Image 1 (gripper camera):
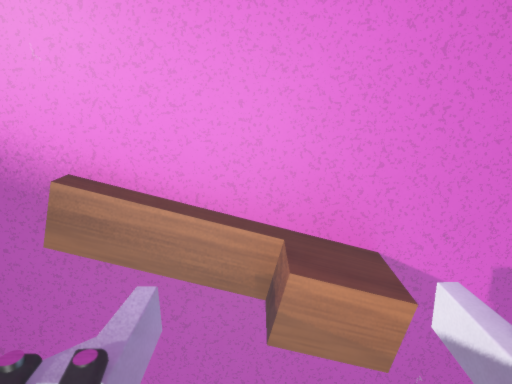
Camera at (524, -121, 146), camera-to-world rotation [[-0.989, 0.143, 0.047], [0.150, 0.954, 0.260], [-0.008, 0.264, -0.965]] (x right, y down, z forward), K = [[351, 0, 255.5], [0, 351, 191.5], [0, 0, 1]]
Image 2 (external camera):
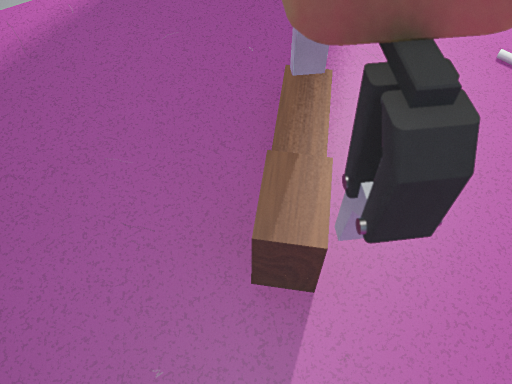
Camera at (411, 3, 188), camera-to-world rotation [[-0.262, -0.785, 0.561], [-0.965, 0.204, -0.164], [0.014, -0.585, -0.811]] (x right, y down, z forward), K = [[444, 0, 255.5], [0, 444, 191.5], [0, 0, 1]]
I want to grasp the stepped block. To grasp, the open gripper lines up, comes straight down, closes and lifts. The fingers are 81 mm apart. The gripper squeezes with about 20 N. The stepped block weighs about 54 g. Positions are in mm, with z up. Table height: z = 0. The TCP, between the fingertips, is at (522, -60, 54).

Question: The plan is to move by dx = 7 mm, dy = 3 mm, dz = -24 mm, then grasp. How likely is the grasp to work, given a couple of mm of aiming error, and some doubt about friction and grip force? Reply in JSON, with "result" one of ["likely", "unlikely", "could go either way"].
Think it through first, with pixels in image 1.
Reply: Open fingertips: (162, 280) and (383, 277)
Their height above the table: 30 mm
Way in: a finger hits the stepped block at (393, 312).
Answer: {"result": "unlikely"}
